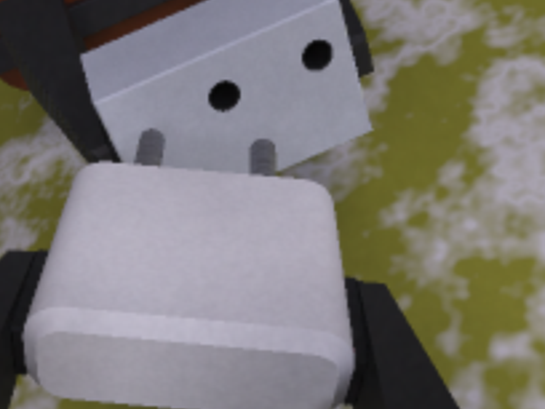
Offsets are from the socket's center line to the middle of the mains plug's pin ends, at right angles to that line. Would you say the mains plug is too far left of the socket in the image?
Yes

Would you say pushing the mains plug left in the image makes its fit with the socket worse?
Yes

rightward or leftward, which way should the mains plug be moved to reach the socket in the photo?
rightward

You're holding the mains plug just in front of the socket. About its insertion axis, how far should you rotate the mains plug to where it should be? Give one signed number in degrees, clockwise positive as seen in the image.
-23°

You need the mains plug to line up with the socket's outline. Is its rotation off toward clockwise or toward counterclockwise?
It's off toward clockwise.

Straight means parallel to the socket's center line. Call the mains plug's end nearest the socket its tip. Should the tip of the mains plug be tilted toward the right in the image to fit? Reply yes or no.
no

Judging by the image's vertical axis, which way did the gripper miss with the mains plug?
Down

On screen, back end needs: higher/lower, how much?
Higher, 5°
